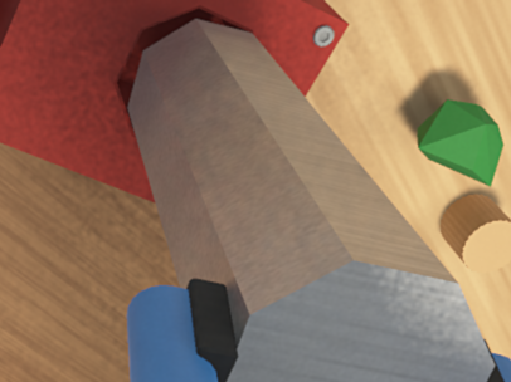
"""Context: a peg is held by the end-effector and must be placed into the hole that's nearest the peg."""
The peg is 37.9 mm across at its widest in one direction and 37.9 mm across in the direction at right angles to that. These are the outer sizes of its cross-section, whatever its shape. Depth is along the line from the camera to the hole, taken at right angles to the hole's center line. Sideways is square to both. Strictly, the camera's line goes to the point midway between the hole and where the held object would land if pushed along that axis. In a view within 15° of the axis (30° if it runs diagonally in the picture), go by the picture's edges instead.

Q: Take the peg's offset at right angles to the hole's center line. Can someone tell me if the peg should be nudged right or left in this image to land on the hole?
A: It should be nudged left.
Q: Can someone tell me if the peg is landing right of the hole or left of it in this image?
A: It's landing right of it.
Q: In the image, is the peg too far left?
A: No
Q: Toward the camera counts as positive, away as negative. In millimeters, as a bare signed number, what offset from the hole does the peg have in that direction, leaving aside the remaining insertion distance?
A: 0.8
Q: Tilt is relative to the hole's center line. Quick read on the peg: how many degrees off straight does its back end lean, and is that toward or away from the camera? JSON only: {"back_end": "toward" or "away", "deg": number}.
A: {"back_end": "toward", "deg": 7}
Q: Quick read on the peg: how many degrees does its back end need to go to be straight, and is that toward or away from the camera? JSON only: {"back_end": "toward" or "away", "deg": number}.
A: {"back_end": "away", "deg": 7}
